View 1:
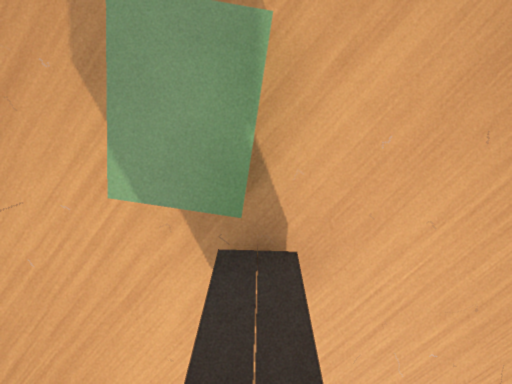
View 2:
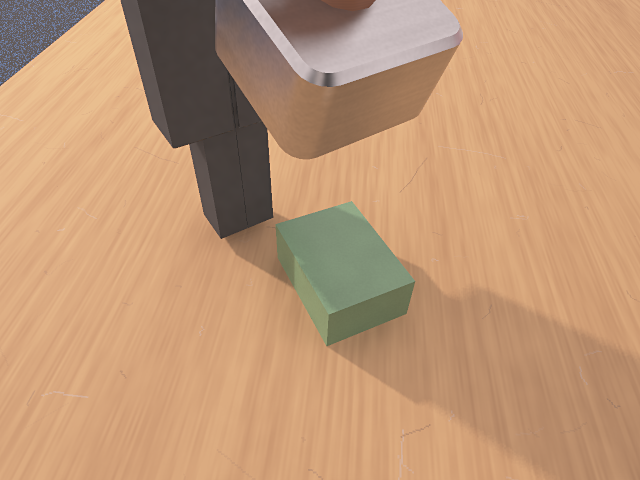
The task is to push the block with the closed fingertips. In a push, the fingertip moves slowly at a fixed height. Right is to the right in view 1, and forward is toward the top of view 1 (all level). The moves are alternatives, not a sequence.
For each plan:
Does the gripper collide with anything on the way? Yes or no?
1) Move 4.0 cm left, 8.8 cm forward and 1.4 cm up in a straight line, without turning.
Yes
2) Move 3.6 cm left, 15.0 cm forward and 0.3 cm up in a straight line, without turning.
Yes
